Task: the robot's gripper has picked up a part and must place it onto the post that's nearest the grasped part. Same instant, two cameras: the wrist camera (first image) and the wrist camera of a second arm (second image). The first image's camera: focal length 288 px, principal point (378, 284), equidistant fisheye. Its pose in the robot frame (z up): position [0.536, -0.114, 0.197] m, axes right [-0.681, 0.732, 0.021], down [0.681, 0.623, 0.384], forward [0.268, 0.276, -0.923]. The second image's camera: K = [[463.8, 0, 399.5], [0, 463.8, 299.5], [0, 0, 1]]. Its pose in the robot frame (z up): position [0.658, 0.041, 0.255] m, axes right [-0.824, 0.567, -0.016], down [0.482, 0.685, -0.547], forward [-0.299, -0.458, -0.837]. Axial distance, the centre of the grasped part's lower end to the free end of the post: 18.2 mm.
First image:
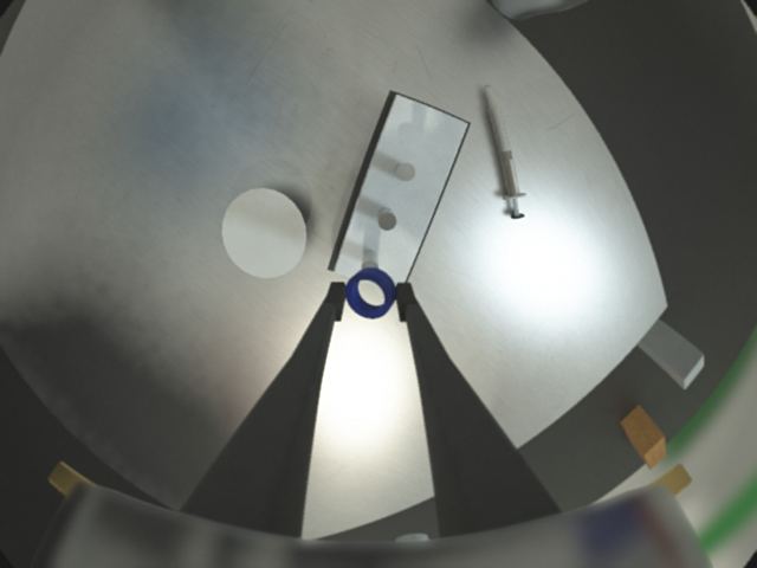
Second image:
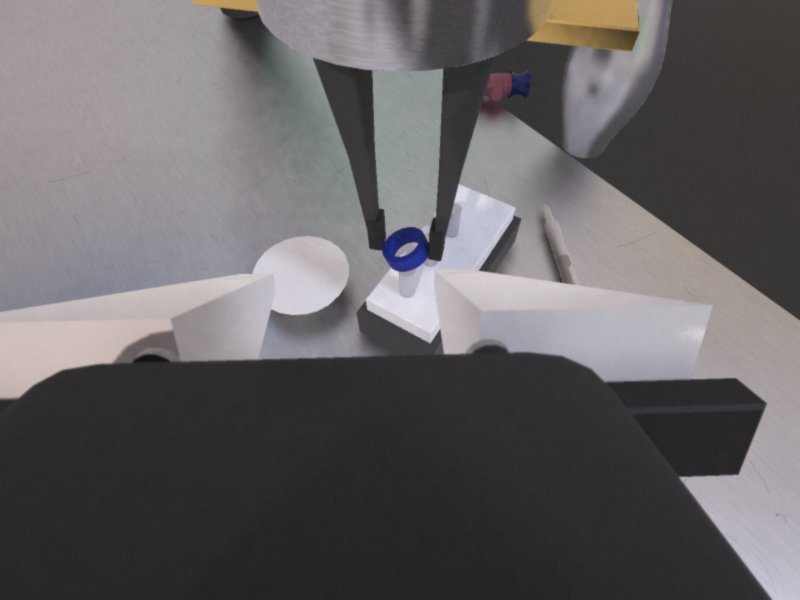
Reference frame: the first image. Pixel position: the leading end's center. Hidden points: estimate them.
(373, 289)
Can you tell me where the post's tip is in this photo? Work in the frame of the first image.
(369, 268)
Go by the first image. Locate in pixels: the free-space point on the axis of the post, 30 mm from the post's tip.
(369, 292)
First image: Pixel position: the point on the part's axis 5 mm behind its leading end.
(369, 294)
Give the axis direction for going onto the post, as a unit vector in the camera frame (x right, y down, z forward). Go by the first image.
[-0.02, -0.38, 0.92]
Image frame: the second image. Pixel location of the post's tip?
(407, 269)
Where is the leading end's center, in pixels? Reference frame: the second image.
(409, 254)
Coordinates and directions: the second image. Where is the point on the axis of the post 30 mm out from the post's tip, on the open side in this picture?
(406, 232)
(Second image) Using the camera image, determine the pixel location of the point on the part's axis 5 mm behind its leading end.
(405, 247)
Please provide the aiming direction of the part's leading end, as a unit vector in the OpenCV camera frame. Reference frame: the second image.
[0.37, 0.57, 0.73]
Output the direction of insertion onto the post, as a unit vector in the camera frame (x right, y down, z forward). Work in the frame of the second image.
[0.02, 0.55, 0.84]
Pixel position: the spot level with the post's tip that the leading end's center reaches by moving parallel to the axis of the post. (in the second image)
(409, 276)
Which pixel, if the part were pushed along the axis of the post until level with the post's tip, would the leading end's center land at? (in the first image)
(373, 275)
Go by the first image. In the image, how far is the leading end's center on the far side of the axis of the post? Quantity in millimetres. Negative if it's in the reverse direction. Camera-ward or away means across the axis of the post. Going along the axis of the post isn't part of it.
3.9
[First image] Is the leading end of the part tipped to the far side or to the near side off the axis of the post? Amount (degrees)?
0°
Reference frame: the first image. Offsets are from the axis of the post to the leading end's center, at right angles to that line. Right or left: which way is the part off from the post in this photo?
It's off to the right.
